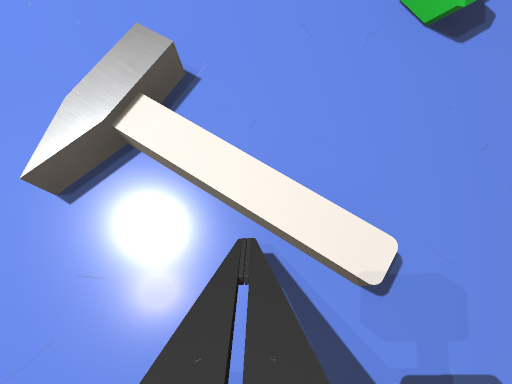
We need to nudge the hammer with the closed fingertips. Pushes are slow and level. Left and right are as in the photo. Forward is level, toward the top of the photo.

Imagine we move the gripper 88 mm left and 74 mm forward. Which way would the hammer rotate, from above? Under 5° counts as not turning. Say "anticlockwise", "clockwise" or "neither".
neither

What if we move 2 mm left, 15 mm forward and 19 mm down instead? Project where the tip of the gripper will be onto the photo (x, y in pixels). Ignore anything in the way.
(245, 221)

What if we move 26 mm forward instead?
(247, 196)

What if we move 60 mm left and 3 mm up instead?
(137, 241)

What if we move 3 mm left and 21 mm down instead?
(244, 246)

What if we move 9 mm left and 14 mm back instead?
(230, 267)
